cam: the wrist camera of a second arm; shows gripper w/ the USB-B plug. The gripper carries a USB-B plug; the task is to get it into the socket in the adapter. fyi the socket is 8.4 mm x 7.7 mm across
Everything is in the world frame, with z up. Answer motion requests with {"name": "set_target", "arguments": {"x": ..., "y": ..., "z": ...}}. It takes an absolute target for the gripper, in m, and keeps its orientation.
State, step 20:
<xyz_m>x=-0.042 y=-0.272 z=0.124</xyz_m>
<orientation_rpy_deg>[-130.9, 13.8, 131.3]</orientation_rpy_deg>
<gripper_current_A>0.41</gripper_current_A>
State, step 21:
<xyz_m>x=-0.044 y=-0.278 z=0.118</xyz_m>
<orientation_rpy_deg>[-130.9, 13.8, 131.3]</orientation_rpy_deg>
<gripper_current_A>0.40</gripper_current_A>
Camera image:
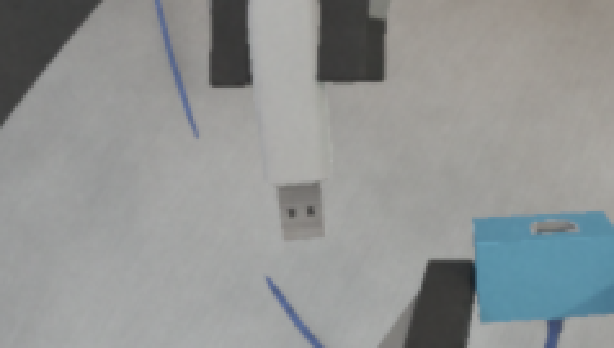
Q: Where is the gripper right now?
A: x=-0.044 y=-0.278 z=0.118
